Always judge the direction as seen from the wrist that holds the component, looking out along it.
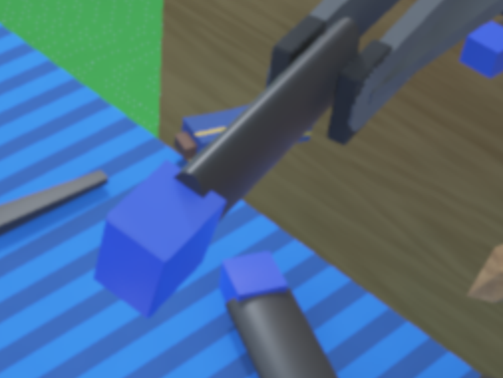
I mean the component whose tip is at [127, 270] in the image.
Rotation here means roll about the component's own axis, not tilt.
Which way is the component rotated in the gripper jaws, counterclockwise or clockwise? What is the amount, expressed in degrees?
13° counterclockwise

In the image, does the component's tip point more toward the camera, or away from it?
Toward
